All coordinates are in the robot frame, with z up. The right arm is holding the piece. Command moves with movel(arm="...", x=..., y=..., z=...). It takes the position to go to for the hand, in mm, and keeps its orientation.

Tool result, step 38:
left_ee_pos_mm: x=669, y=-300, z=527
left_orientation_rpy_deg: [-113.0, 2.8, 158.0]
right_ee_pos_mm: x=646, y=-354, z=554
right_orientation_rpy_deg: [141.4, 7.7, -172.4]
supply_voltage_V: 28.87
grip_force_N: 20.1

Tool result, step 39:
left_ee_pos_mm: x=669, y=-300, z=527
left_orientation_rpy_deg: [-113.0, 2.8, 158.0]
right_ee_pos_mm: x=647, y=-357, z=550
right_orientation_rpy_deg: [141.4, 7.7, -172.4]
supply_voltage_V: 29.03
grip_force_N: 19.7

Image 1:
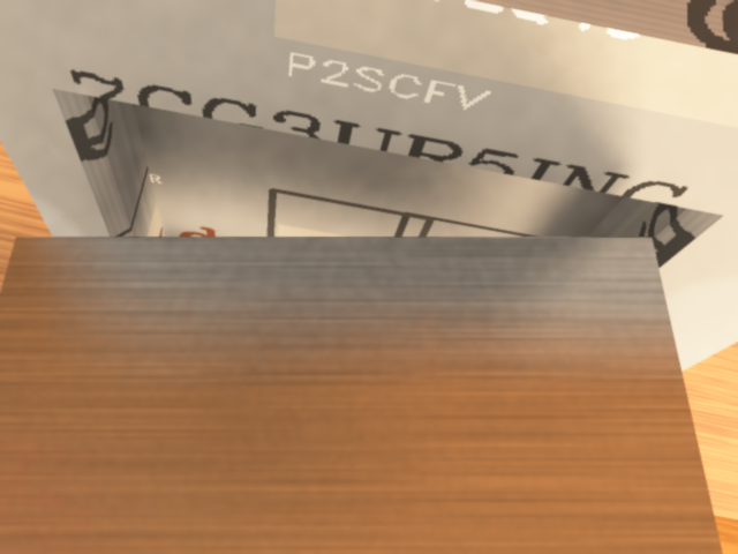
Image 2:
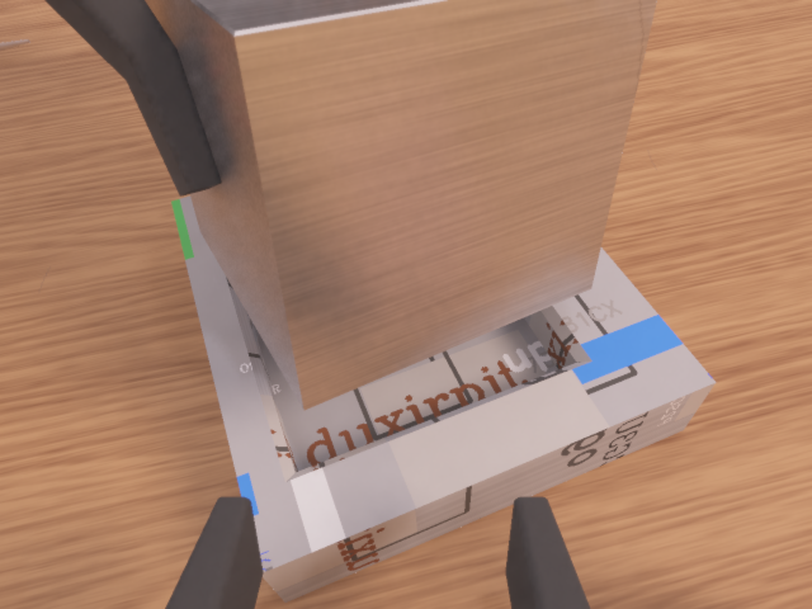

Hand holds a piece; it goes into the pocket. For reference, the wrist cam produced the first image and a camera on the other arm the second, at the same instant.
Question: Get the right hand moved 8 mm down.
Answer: movel(arm="right", x=647, y=-357, z=542)
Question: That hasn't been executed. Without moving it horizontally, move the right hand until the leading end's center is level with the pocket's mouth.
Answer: movel(arm="right", x=647, y=-357, z=537)
